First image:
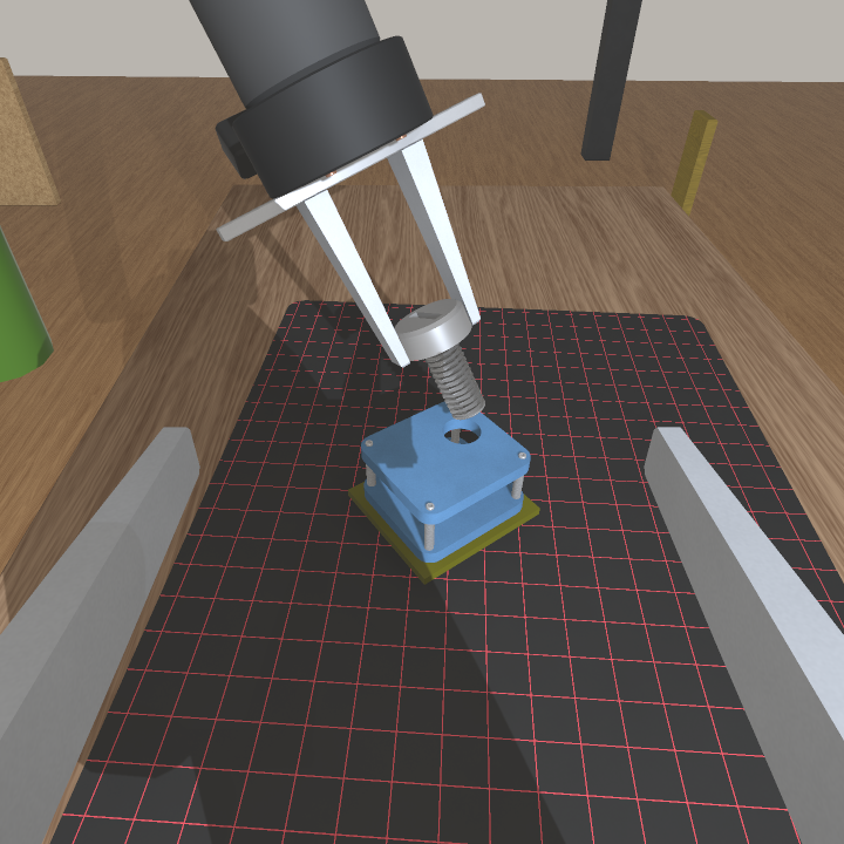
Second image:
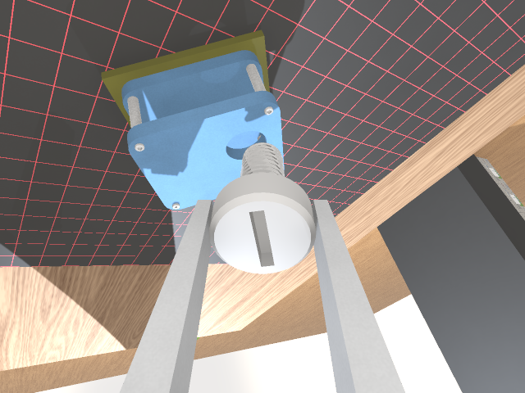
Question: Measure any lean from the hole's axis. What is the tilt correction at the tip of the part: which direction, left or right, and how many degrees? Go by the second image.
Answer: Left, 10°
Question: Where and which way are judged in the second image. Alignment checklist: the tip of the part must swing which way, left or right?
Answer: left
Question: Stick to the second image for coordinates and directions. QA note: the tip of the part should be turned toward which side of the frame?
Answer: Left
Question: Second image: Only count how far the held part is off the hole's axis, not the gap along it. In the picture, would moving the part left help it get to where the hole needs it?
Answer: Yes
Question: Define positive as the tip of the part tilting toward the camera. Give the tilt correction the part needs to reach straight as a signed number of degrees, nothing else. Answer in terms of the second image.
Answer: 26
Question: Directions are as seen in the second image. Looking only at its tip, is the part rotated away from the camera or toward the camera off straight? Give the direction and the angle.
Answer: Away from the camera, 26°
